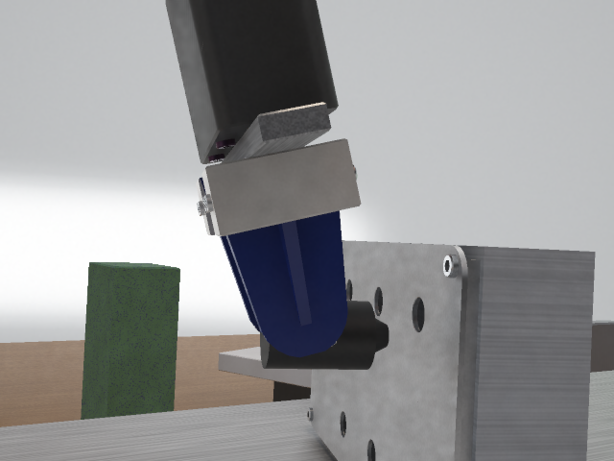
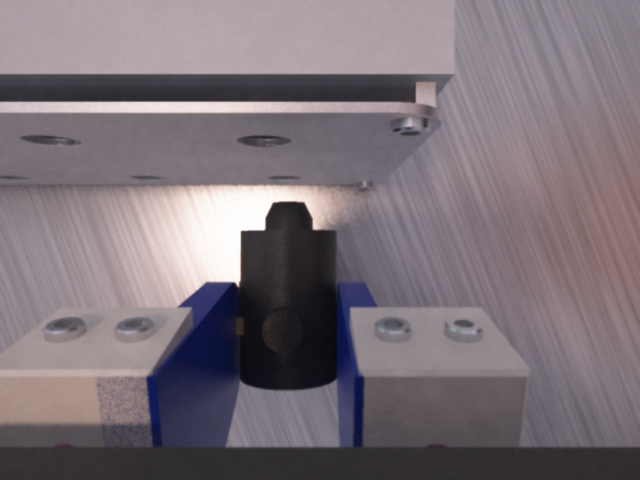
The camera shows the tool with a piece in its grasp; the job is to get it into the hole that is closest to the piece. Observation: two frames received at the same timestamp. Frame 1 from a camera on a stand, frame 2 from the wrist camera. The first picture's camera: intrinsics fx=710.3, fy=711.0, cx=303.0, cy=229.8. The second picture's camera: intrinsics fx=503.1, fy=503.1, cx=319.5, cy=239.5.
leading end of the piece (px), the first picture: x=385, y=335
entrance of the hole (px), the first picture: x=418, y=314
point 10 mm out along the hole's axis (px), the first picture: x=385, y=313
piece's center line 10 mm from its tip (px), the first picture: x=351, y=334
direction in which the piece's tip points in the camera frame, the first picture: [0.98, 0.05, 0.19]
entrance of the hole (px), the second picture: x=264, y=141
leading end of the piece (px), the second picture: x=288, y=202
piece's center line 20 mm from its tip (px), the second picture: x=288, y=301
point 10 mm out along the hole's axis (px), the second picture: x=264, y=194
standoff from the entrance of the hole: 11 mm
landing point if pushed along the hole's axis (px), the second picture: x=288, y=147
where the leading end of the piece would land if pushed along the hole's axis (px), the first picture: x=422, y=336
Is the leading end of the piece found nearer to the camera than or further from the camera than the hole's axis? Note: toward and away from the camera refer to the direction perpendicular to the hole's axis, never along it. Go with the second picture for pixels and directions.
further
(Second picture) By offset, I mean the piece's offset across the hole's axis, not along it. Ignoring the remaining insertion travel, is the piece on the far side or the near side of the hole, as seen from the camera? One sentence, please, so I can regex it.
It is on the far side.
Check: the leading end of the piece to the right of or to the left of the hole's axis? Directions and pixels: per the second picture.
right
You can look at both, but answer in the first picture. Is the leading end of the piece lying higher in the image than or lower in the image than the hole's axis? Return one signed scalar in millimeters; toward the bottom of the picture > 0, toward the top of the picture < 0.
6
